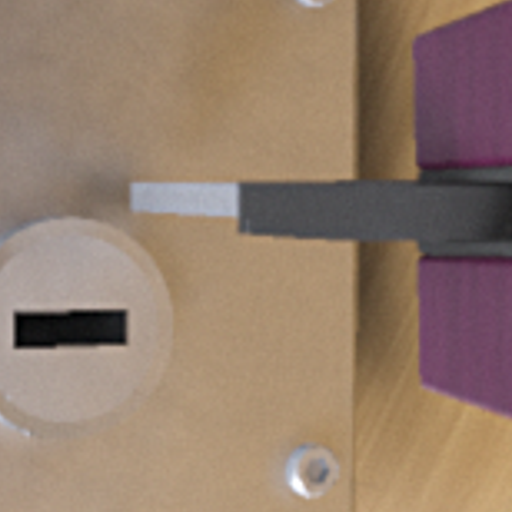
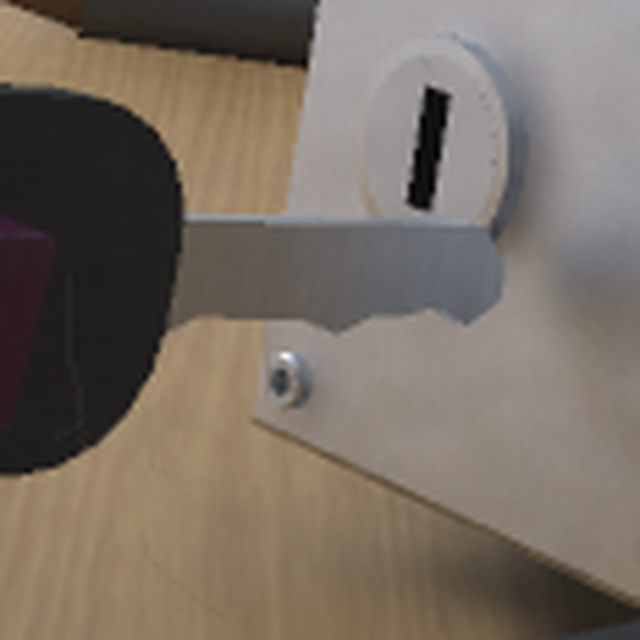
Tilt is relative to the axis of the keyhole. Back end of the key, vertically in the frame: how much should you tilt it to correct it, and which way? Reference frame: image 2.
3.1°, down
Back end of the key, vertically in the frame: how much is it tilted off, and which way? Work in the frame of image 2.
3.1°, up
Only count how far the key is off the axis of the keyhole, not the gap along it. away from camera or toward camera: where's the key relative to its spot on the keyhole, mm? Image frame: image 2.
toward camera, 7.9 mm
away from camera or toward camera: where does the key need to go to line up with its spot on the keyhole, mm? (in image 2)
away from camera, 7.9 mm
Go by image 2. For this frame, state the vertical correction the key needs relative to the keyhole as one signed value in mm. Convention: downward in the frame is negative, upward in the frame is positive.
+10.2 mm
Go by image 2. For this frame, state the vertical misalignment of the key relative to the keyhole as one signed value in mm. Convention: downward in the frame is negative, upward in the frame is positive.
-10.2 mm
